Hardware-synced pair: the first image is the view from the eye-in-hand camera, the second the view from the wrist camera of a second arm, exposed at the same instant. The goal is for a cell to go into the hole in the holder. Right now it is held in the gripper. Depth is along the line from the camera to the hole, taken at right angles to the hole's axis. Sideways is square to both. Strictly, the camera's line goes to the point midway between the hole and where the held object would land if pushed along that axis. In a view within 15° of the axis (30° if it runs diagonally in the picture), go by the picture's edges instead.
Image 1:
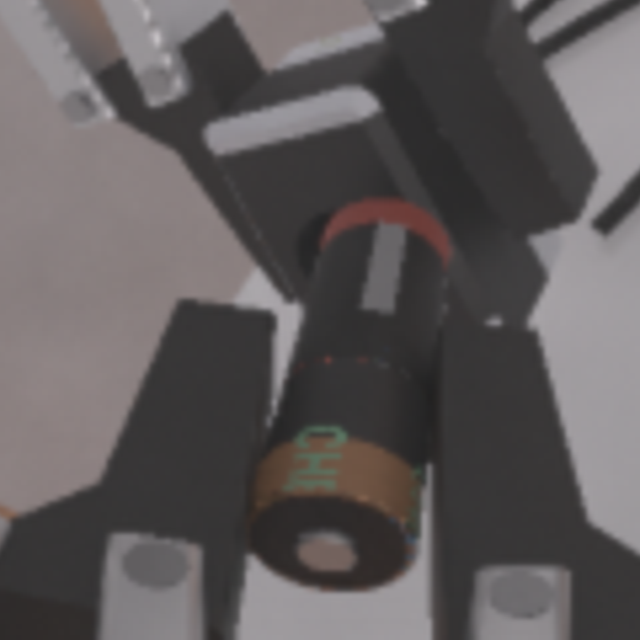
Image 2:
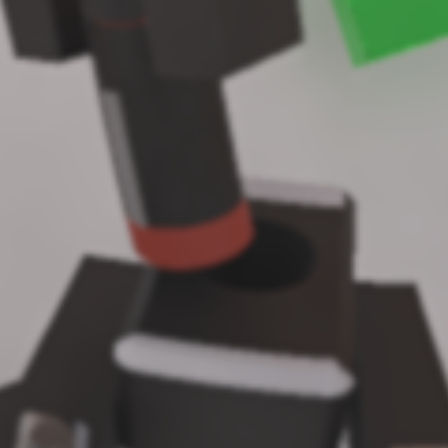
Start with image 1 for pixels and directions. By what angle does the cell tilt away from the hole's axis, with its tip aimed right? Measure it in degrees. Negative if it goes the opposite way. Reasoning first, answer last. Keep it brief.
Tip at (386, 246)
50 mm back along its center line: (328, 545)
If it were straight, that would be at (178, 519)
The difference has a component of 132.6 px right
At about 12.08 px/mm, that's 132.6 / 12.08 = 11.0 mm
Its tail end leans asin(11.0 / 50) = 13° that way, so its tip points left
Answer: -13
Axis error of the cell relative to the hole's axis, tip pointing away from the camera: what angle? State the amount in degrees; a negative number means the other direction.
+8
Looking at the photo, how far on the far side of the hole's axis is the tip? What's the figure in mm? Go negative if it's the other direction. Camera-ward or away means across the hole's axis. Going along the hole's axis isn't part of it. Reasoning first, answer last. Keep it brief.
Image 1: tip at (386, 246), hole at (356, 263)
Image 2: tip at (192, 240), hole at (253, 253)
Let g be the gap along the axis, d the offset away from image 1's camera, and s the offset to the right in image 1
s ≈ 1.8 mm
In image 1 it looks -3.7 mm out along the axis: 0.66 g + 0.76 d - 0.01 s = -3.7
In image 2 it looks -7.2 mm across the axis (right is positive): 0.85 d - 0.52 s = -7.2
Solving: g = 2.9 mm, d = -7.4 mm
Answer: -7.4
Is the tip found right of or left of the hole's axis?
Right
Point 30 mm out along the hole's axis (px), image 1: (245, 405)
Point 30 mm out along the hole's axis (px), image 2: (270, 46)
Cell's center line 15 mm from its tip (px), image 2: (169, 132)
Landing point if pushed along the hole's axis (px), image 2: (191, 258)
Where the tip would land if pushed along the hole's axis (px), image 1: (395, 234)
